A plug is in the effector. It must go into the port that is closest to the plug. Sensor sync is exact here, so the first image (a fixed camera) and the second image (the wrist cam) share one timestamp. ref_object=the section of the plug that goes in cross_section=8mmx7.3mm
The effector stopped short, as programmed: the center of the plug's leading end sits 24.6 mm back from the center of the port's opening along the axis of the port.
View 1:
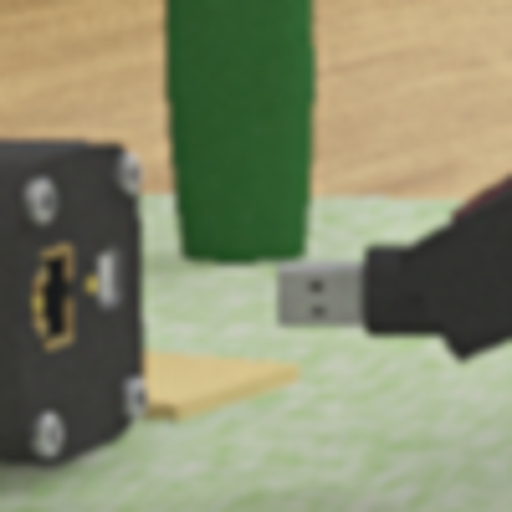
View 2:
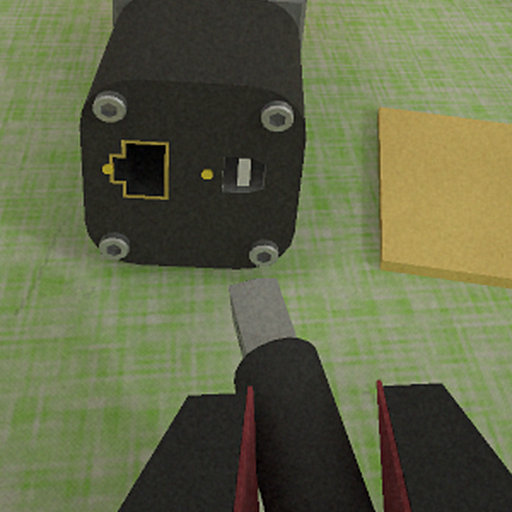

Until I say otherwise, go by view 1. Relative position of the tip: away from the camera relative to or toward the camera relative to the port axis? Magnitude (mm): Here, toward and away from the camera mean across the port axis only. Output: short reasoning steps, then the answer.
View 1: tip at [279, 291], port at [112, 277]
View 2: tip at [253, 296], port at [243, 175]
Let g be the gap along the axis, d the offset away from view 1's camera, and s the offset downward in view 1
s ≈ 0.8 mm
In view 1 it looks 23.3 mm out along the axis: 0.9 g + 0.43 d = 23.3
In view 2 it looks 2.4 mm across the axis (right is positive): 0.98 d - 0.19 s = 2.4
Solving: g = 24.6 mm, d = 2.6 mm
Answer: Away, 2.6 mm
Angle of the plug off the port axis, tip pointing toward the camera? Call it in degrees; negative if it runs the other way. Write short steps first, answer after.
If it were straight, the plug would be seen about 67° from end-on
It's seen about 82° from end-on
Its back end leans 82 - 67 = 15° away from the camera, so its tip points toward the camera
Answer: 15
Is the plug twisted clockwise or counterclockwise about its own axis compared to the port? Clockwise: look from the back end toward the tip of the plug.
Counterclockwise
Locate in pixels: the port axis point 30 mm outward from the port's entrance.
[308, 287]
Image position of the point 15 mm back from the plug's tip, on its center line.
[388, 291]
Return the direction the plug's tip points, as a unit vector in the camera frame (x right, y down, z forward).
[-0.96, 0.00, 0.27]
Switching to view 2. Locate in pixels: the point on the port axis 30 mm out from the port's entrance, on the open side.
[236, 321]
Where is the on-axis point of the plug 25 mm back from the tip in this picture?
[304, 465]
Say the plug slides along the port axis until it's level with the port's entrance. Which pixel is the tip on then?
[257, 181]
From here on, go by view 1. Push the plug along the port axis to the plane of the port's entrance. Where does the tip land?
[119, 283]
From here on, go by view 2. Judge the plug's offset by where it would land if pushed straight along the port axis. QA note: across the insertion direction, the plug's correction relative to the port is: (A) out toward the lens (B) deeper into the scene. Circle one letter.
A
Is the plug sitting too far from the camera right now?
Yes
